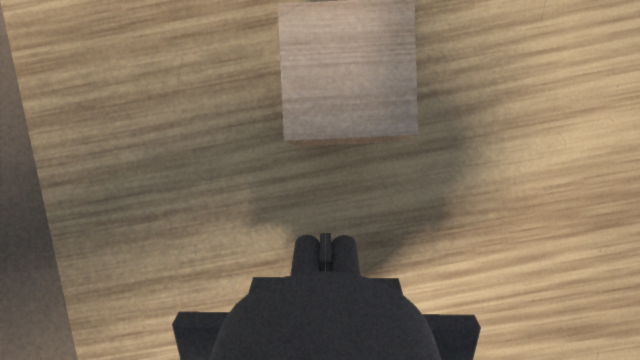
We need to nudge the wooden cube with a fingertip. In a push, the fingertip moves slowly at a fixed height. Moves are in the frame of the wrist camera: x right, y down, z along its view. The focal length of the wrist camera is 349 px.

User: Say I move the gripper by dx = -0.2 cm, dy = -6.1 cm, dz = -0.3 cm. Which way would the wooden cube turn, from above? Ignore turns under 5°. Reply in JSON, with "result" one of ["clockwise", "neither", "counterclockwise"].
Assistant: {"result": "clockwise"}

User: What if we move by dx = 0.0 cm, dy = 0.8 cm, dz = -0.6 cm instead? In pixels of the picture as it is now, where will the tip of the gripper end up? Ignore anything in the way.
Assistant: [325, 271]

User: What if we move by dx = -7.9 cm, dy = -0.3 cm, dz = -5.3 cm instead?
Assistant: [49, 276]
